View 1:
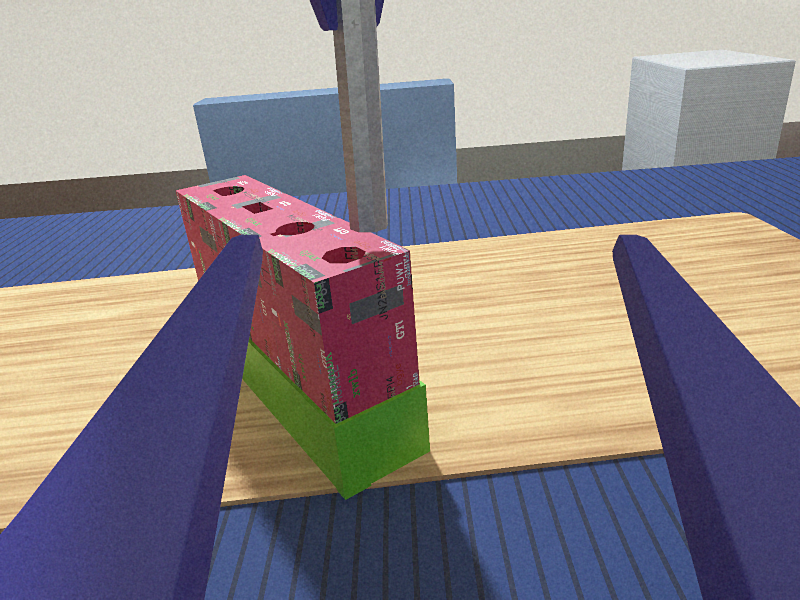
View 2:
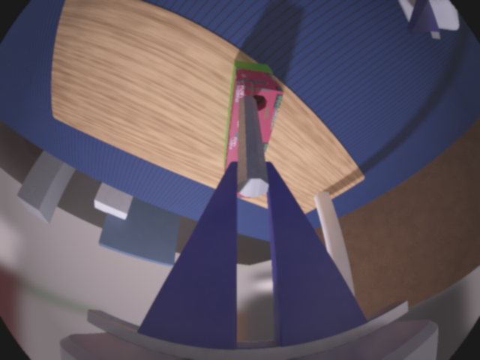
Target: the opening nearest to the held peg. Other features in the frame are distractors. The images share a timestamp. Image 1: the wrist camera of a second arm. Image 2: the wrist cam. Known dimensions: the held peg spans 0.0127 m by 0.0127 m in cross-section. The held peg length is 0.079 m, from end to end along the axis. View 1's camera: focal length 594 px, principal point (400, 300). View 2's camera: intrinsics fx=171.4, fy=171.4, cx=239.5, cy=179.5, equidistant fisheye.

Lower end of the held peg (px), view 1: (369, 226)
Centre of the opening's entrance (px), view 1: (343, 254)
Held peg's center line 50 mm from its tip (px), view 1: (358, 73)
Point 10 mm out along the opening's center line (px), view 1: (340, 227)
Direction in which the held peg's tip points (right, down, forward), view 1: [0.05, 0.90, 0.43]
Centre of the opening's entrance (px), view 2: (257, 103)
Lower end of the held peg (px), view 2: (247, 103)
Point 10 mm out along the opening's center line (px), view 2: (259, 108)
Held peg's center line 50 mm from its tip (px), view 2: (250, 144)
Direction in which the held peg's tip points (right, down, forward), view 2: [0.00, -0.78, 0.63]
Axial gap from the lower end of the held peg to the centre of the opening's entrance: 8.6 mm
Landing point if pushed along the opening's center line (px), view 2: (246, 98)
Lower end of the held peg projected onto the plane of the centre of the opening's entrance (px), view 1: (371, 249)
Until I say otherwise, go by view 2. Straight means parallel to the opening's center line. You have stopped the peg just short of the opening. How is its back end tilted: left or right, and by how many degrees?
Left, 2.0°
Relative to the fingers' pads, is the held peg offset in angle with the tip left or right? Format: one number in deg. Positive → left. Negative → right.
-0.2
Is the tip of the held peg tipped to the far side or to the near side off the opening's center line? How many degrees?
Far side, 0.7°
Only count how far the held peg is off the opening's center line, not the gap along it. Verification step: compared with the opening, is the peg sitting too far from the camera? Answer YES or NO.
NO
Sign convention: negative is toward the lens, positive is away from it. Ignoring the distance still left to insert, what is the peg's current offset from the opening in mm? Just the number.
-6.1
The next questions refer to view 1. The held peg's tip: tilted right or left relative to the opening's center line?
Left
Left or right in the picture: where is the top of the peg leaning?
Right
